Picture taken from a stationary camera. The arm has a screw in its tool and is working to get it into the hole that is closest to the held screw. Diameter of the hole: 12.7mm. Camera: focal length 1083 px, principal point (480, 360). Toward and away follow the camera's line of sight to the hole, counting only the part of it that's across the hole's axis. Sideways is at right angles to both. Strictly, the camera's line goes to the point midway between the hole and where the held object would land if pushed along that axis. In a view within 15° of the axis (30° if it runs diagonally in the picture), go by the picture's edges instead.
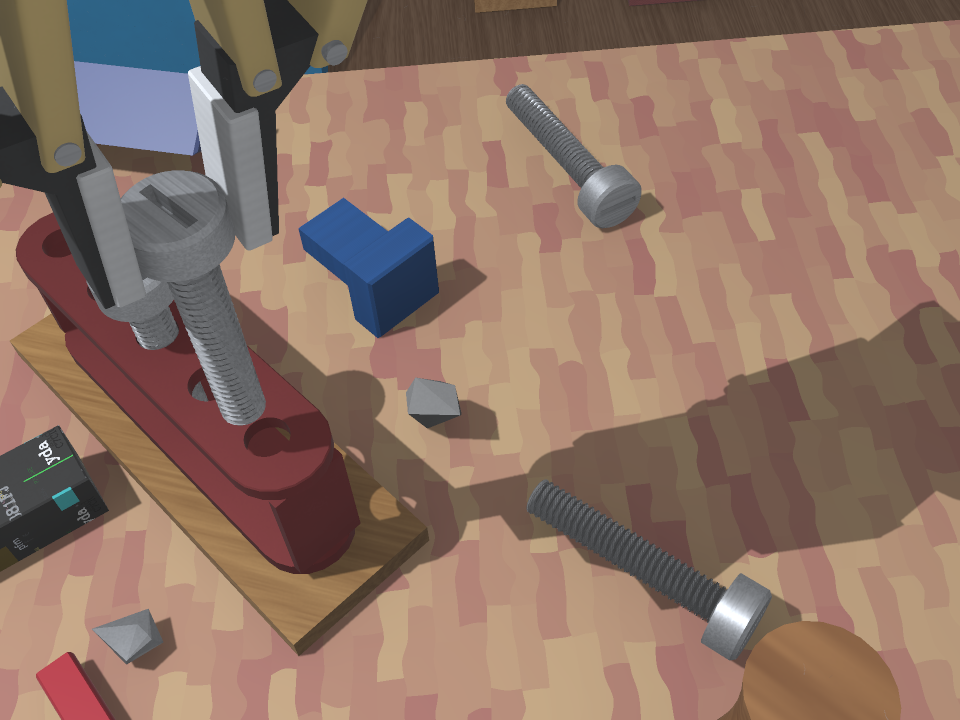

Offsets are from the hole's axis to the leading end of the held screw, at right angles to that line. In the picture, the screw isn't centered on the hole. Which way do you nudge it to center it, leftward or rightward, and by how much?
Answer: Rightward, 3 mm
